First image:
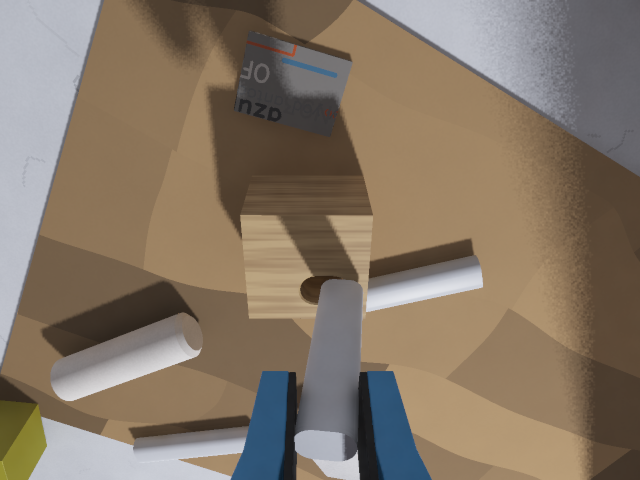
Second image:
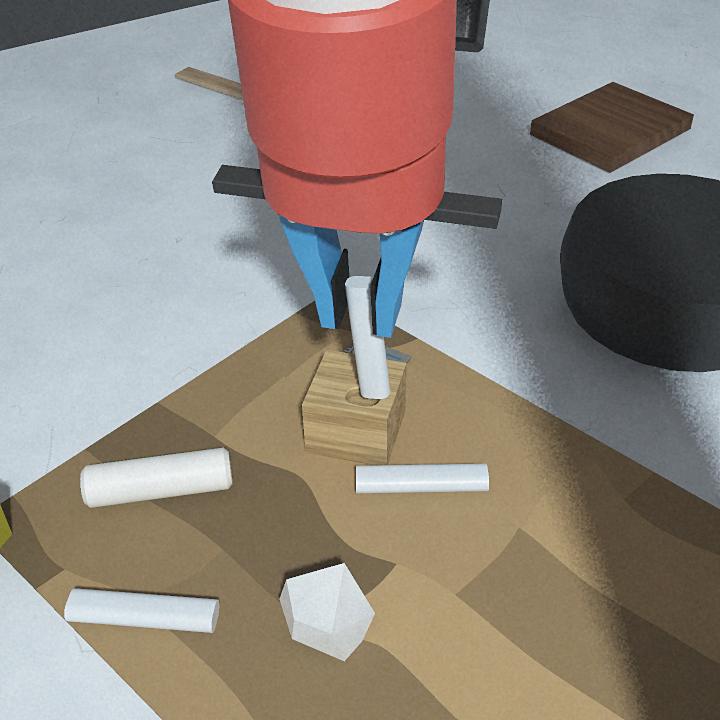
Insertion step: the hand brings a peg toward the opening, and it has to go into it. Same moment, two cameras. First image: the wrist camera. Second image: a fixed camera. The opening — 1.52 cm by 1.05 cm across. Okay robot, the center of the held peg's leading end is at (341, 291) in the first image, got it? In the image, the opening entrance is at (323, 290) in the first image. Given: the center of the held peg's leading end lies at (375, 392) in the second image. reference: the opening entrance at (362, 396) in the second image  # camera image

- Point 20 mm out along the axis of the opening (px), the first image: (325, 332)
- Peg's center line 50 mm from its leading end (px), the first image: (328, 416)
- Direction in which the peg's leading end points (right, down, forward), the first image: [0.11, -0.46, 0.88]
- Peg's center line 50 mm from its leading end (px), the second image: (362, 298)
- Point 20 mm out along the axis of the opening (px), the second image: (361, 362)
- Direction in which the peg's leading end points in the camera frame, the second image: [0.11, 0.79, 0.60]
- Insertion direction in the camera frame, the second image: [0.02, 0.75, 0.66]
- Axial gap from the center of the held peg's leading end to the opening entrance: 2 mm
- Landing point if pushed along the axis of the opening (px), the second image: (375, 396)
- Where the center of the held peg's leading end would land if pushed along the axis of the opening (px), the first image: (341, 286)
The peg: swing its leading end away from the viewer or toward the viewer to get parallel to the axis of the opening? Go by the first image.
Toward
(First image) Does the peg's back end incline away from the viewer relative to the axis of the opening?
No
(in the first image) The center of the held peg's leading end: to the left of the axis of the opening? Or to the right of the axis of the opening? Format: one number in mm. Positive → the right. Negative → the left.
+6
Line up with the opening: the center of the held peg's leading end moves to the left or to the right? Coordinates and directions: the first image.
Left
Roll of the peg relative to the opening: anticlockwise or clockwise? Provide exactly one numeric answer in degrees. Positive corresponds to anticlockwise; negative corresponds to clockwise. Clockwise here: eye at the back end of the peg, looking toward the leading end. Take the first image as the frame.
0
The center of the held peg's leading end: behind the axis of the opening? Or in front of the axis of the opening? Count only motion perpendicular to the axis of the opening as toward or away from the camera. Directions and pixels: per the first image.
In front
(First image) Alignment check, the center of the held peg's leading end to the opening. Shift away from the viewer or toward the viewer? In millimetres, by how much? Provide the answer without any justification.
Away, 1 mm
